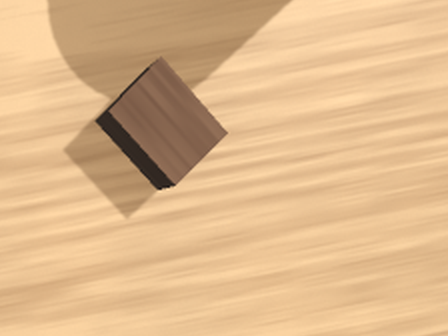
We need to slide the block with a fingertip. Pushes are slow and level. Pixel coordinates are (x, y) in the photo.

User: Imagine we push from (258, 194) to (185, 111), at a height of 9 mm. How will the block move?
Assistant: It slides, and turns counterclockwise by about 25° (seen from above).
